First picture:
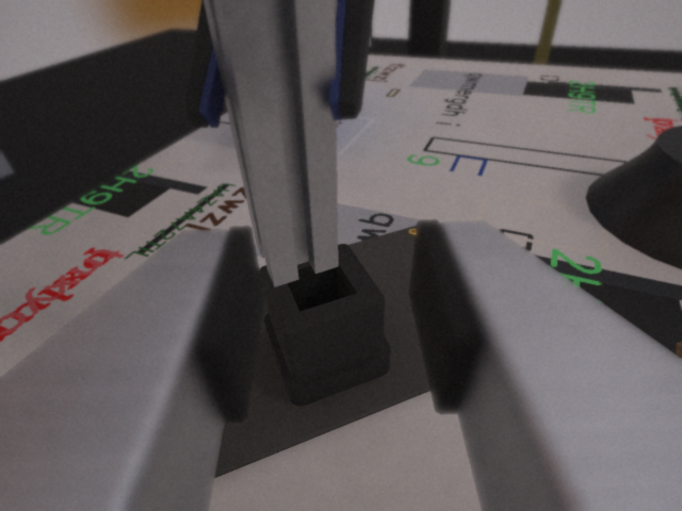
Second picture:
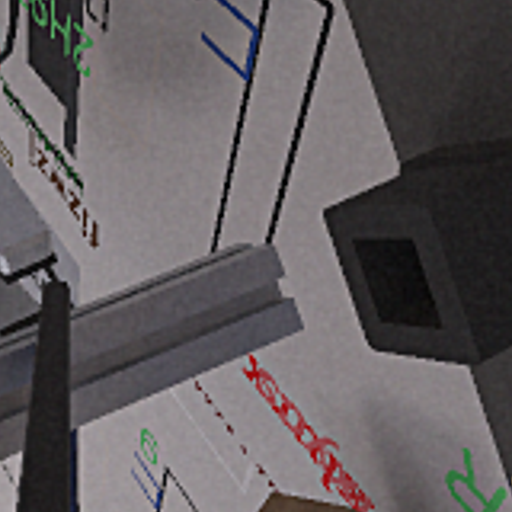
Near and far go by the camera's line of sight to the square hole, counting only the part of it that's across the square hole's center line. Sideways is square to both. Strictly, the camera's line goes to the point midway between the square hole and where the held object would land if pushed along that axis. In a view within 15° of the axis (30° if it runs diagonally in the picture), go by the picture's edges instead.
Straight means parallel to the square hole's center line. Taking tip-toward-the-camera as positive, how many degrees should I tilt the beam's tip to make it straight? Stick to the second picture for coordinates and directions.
-7.6 degrees
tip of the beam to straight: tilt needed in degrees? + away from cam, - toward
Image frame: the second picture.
+7.6°
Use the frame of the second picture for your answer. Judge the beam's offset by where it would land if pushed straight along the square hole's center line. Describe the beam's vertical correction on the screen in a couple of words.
Move it down
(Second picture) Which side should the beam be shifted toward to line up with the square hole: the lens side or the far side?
the lens side
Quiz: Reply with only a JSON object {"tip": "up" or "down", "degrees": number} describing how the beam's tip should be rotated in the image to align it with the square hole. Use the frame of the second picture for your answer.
{"tip": "up", "degrees": 2.7}
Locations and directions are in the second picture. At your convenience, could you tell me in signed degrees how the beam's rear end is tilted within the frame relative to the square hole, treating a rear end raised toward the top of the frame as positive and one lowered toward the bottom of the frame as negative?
+2.7°
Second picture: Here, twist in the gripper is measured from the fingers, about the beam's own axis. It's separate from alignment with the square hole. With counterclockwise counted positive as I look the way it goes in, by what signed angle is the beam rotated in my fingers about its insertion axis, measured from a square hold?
30.5°
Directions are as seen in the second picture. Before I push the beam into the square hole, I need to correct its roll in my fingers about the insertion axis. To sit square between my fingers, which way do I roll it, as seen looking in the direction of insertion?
Clockwise
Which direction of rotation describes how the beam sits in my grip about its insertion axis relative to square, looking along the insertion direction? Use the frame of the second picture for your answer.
Counterclockwise
